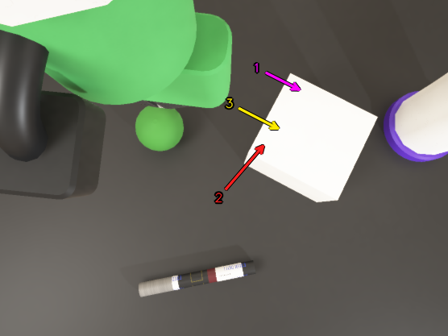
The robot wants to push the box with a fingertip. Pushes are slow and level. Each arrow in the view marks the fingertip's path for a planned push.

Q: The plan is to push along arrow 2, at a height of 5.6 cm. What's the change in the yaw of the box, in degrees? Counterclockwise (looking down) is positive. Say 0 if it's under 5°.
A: -13
